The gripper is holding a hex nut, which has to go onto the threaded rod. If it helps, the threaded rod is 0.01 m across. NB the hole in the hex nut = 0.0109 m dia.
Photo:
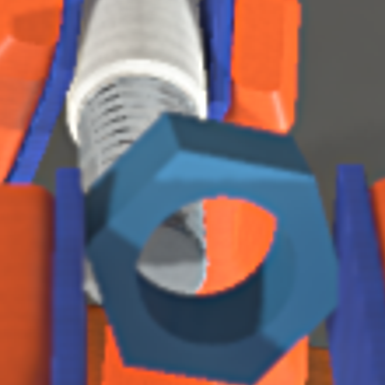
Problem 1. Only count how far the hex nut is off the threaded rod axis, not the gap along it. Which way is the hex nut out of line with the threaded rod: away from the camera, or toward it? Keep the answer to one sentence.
It is out of line toward the camera.
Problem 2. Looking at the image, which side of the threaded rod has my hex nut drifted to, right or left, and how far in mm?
Right, 4 mm
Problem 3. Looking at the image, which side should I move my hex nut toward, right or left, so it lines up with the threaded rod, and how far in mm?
Left, 4 mm
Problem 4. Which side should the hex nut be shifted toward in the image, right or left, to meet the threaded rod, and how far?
Left, 4 mm
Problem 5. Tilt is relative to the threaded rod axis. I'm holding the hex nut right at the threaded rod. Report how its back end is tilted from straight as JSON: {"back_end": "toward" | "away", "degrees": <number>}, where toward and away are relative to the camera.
{"back_end": "toward", "degrees": 16}
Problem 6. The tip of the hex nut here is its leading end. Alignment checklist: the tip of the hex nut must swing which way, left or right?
right
